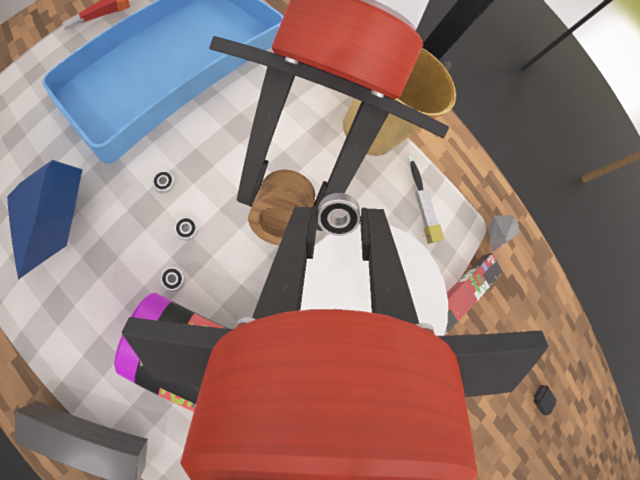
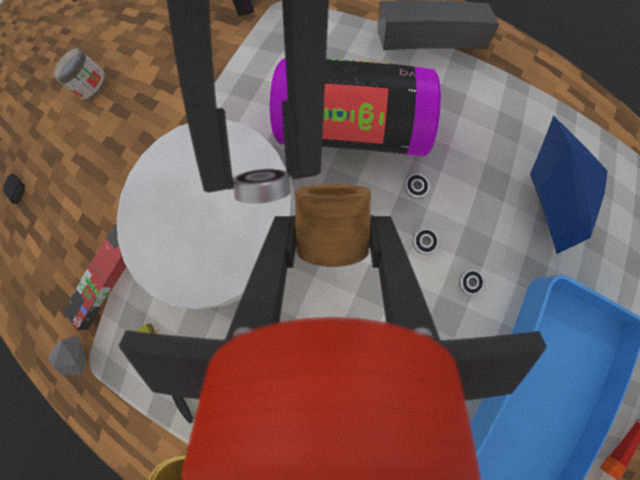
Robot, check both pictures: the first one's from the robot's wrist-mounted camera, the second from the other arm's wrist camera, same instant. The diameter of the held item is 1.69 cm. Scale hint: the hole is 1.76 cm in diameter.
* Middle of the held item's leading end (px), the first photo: x=339, y=211
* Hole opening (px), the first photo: x=277, y=224
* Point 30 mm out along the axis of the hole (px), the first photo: x=260, y=276
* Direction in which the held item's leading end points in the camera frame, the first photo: [0.07, -0.61, 0.79]
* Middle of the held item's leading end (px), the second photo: x=262, y=193
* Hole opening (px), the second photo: x=332, y=190
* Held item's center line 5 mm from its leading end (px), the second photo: x=260, y=177
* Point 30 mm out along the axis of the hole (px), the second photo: x=331, y=105
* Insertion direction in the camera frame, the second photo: [0.01, 0.94, 0.33]
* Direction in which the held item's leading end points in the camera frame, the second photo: [0.03, 0.89, 0.45]
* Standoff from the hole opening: 3 mm
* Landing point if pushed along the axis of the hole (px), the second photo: x=262, y=204
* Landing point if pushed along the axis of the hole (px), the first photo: x=339, y=205
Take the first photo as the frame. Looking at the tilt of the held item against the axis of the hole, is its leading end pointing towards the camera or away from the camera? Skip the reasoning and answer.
Away
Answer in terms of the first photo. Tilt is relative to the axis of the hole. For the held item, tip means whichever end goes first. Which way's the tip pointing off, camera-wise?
Away from the camera.
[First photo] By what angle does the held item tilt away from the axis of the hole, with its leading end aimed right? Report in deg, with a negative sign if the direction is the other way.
-2
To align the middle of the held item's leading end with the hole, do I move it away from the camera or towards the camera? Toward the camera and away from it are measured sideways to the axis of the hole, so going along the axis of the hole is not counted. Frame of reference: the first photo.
Away
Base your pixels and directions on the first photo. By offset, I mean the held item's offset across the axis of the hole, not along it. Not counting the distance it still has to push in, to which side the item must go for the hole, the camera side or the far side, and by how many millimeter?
To the far side, 18 mm.
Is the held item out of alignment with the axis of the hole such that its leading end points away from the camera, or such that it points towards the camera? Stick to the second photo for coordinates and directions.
Away
